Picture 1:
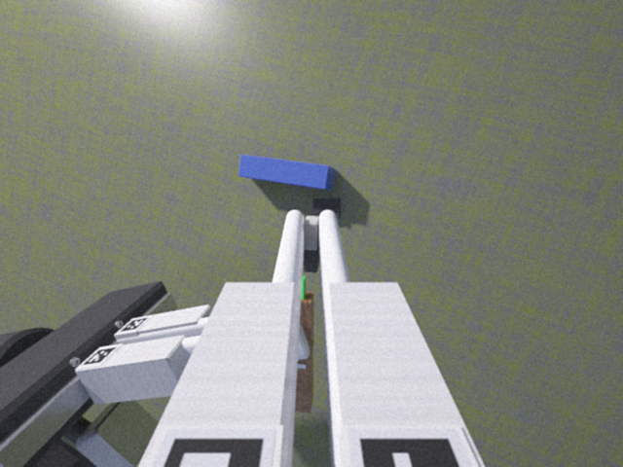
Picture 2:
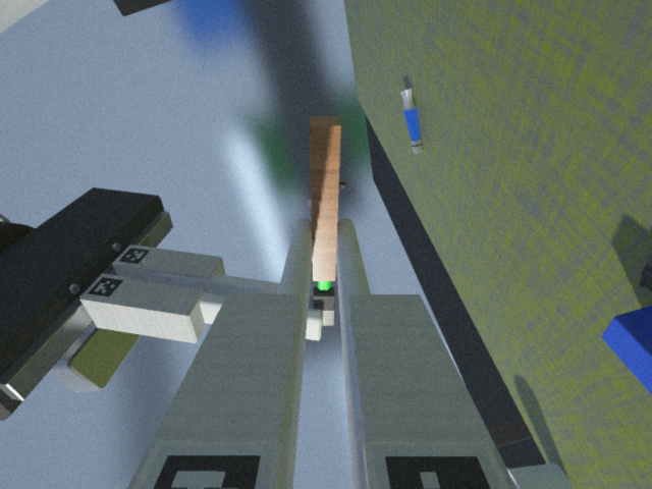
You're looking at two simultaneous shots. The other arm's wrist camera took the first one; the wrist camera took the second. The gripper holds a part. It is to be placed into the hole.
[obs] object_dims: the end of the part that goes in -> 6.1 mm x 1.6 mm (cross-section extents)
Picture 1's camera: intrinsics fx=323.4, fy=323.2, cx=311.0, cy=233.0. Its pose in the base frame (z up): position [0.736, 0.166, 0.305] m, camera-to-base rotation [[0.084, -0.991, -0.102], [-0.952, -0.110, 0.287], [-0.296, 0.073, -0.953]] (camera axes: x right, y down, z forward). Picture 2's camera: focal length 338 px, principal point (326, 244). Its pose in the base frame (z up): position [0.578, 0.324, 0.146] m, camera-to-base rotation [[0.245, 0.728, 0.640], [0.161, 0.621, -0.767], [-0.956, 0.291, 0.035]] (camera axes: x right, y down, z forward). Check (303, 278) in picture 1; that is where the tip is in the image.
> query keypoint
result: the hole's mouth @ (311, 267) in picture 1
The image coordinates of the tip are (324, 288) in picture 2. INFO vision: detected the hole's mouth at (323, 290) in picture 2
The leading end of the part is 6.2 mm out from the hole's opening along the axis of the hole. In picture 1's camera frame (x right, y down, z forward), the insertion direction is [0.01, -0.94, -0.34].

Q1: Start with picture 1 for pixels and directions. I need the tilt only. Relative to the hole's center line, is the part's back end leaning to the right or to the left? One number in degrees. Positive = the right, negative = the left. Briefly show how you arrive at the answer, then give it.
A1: Tip at (303, 278)
50 mm back along its center line: (303, 361)
If it were straight, that would be at (303, 361)
The difference has a component of 0.0 px to the right
At about 1.87 px/mm, that's 0.0 / 1.87 = 0.0 mm
Its back end leans asin(0.0 / 50) = 0° that way
=> 0
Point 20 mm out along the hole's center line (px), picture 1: (311, 304)
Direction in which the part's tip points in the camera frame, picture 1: [0.01, -0.94, -0.34]
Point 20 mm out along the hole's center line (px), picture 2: (324, 261)
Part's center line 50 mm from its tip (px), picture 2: (324, 199)
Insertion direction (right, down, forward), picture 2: [-0.01, 0.78, 0.63]
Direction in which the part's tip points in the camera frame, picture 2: [-0.01, 0.78, 0.63]
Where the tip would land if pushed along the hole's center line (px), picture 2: (324, 297)
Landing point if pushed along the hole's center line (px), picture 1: (303, 267)
